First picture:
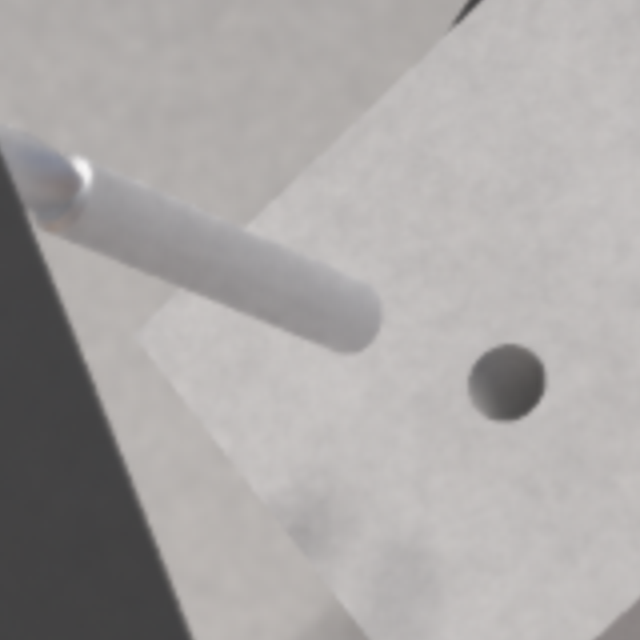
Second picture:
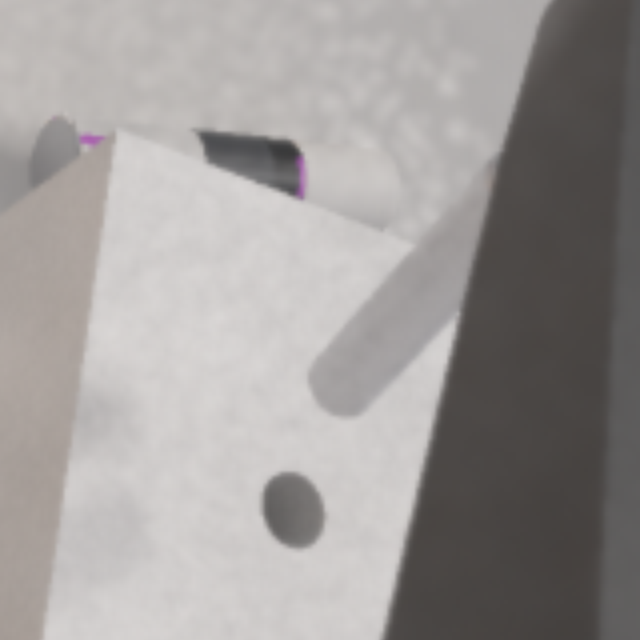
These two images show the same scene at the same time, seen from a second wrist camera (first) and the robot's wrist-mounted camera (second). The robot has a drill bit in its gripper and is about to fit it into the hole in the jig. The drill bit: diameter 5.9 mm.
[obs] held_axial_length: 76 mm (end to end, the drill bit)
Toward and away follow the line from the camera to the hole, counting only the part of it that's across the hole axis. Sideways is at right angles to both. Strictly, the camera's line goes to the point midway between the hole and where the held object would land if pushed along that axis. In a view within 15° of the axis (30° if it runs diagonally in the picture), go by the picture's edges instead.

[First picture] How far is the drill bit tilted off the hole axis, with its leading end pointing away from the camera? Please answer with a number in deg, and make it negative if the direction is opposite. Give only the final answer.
-4
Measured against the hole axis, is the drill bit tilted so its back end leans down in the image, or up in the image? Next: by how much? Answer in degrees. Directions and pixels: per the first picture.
Down, 12°
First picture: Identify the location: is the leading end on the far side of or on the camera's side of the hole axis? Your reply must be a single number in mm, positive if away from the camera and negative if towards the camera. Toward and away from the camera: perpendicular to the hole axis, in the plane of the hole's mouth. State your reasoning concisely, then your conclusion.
The first picture: leading end at [356, 319], hole at [506, 382]
The second picture: leading end at [339, 387], hole at [293, 510]
Let g be the gap along the axis, d the offset away from the first picture's camera, and s the offset downward in the first picture
s ≈ 4.2 mm
In the first picture it looks 11.1 mm out along the axis: 0.52 g + 0.85 d - 0.02 s = 11.1
In the second picture it looks -6.9 mm across the axis (down is positive): -0.85 d - 0.53 s = -6.9
Solving: g = 12.5 mm, d = 5.5 mm
Answer: 5.5
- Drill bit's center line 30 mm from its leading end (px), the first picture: [93, 206]
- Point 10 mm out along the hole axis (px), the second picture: [364, 472]
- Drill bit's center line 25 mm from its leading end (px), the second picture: [472, 240]
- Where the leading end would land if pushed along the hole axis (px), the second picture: [252, 436]
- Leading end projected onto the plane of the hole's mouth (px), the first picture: [425, 379]
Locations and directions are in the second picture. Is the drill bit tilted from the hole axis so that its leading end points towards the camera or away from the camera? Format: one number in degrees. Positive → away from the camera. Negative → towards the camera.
8
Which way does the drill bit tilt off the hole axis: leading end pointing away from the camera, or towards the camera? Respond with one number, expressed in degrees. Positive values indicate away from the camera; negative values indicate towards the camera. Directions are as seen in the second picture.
8
